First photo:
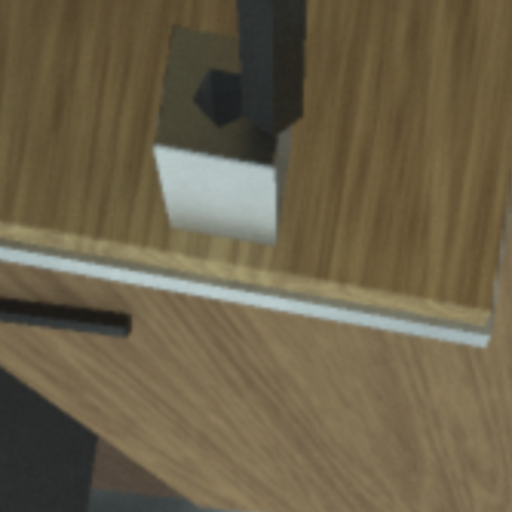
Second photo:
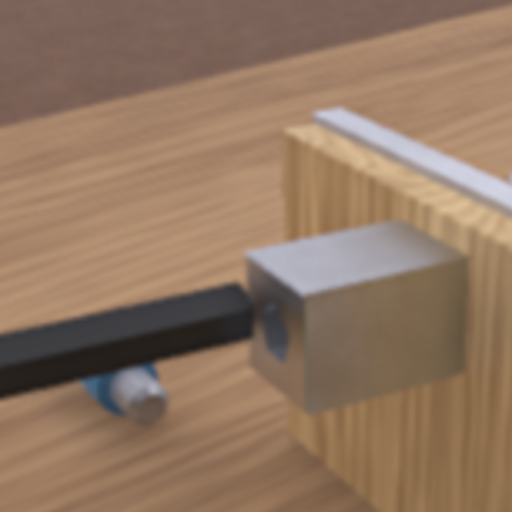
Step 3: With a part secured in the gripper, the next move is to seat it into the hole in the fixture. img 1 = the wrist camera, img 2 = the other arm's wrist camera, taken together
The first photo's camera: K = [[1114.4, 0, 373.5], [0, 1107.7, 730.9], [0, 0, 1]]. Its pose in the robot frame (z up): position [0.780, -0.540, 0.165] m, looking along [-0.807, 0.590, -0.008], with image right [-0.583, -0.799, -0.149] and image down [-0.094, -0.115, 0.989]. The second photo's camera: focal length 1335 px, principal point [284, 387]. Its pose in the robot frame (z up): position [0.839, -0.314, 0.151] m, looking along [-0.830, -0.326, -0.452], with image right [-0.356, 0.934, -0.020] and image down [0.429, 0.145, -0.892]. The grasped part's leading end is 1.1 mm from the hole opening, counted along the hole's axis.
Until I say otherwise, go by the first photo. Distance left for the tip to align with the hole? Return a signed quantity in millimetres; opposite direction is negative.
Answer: 8

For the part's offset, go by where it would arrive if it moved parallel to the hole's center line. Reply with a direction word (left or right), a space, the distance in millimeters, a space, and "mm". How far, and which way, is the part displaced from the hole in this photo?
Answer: right 8 mm

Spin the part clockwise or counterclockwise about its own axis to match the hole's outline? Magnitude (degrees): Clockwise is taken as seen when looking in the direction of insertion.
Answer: Clockwise, 10°

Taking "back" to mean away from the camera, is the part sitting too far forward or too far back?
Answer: too far forward

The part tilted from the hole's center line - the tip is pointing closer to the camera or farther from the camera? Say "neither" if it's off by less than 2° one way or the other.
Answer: neither

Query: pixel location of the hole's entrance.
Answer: [223, 96]

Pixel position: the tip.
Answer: [272, 109]

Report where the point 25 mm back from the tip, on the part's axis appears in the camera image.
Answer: [271, 19]

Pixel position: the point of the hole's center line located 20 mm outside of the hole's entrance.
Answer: [217, 25]

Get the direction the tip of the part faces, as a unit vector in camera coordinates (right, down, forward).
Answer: [-0.08, 0.00, 1.00]

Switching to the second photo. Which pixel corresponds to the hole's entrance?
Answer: [275, 333]

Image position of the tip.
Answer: [245, 310]

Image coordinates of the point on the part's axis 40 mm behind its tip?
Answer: [24, 361]

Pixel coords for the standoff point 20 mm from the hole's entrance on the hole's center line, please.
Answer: [166, 359]

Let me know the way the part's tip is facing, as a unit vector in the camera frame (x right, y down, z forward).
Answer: [0.88, -0.23, 0.41]

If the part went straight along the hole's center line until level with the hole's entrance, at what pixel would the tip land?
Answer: [251, 309]

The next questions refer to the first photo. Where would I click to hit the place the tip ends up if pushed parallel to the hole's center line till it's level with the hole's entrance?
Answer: [272, 112]
